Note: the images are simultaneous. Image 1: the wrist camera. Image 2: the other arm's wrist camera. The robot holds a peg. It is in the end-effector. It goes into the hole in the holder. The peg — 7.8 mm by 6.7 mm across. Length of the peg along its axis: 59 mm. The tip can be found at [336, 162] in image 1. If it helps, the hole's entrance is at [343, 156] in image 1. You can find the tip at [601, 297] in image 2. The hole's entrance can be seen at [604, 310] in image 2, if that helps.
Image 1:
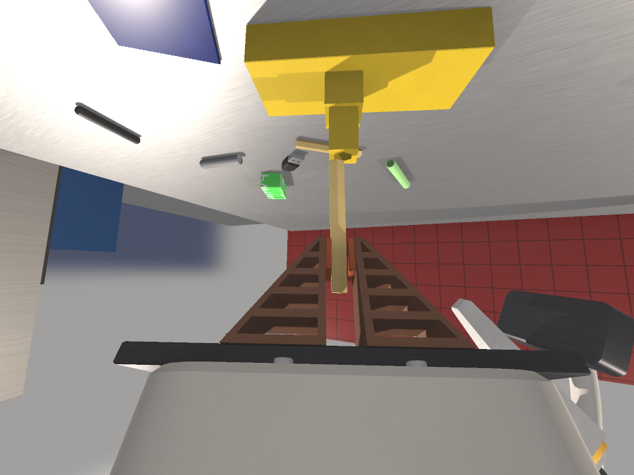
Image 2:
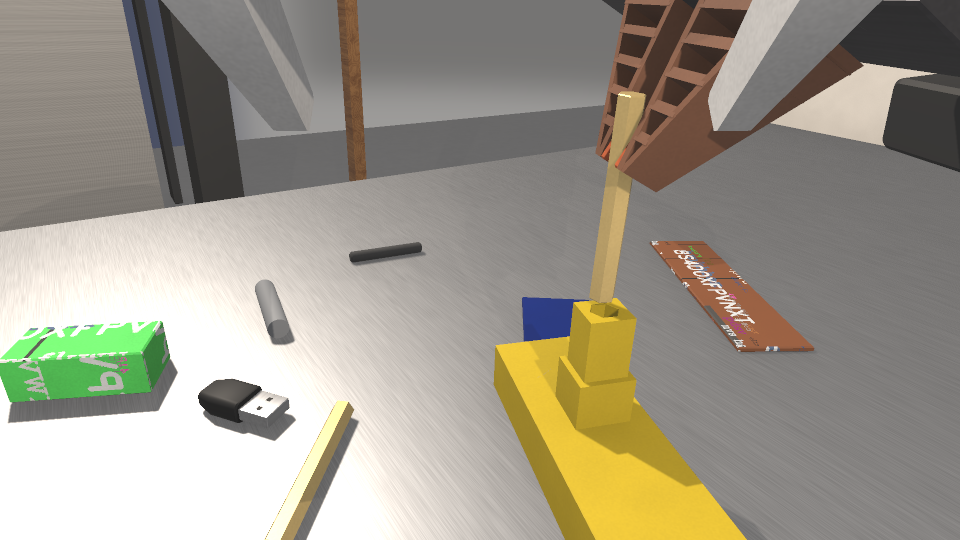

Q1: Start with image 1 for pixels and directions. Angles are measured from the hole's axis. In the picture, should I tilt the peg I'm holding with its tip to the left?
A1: No

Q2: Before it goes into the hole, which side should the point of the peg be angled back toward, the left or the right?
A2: It should be angled back toward the right.

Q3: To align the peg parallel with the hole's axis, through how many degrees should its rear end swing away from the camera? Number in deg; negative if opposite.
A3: +1

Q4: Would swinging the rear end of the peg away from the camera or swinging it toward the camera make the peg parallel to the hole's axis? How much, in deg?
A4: Away, 1°
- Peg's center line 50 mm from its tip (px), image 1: [338, 270]
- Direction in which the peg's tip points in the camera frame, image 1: [-0.01, -0.99, 0.13]
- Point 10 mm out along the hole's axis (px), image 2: [608, 279]
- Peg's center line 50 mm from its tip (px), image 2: [626, 130]
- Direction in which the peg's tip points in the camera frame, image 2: [-0.05, 0.90, 0.44]
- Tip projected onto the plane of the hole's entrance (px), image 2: [600, 305]
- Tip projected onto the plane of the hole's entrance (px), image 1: [336, 156]
